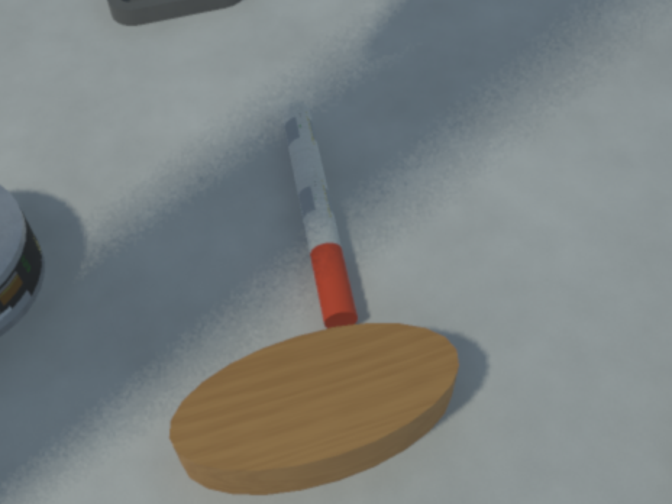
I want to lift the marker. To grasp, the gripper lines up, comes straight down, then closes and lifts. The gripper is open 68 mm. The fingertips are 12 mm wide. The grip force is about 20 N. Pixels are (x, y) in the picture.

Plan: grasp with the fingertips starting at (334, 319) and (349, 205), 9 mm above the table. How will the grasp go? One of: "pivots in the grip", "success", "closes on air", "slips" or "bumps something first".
bumps something first
